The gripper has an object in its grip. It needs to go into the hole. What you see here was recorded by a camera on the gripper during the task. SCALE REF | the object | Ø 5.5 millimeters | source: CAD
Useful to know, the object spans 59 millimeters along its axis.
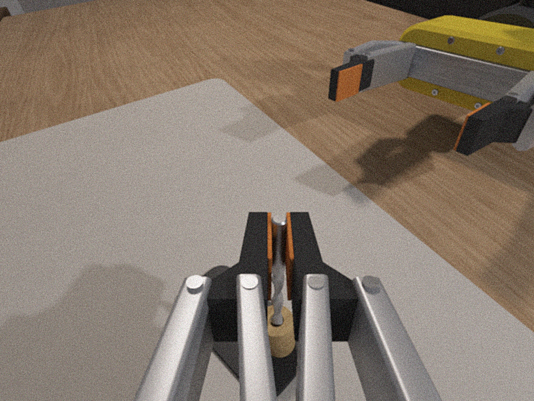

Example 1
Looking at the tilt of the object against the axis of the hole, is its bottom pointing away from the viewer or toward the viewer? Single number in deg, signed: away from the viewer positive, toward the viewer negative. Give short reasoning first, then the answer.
If it were straight, the object would be seen about 28° from end-on
It's seen about 34° from end-on
Its tail end leans 34 - 28 = 6° away from the viewer, so its bottom points toward the viewer
Final answer: -6

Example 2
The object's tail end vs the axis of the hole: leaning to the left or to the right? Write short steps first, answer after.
Bottom at (276, 321)
50 mm back along its center line: (278, 238)
If it were straight, that would be at (266, 251)
The difference has a component of 14.1 px to the right
At about 2.82 px/mm, that's 14.1 / 2.82 = 5.0 mm
Its tail end leans asin(5.0 / 50) = 6° that way, so its bottom points to the left
Final answer: right

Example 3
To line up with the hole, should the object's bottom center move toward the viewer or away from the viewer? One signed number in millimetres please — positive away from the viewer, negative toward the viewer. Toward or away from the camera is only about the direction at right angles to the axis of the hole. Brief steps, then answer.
Bottom at (276, 321), hole at (276, 320)
Gap along the axis ≈ 6.4 mm
Pushed straight in, it lands at (277, 328)
Its miss has a component of 8.6 px toward the viewer
Scale that way ≈ 2.04 px/mm
Offset = 8.6 / 2.04 = 4.2 mm
Final answer: 4.2
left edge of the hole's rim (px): (269, 321)
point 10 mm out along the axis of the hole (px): (274, 309)
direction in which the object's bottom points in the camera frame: [0.00, 0.81, 0.59]
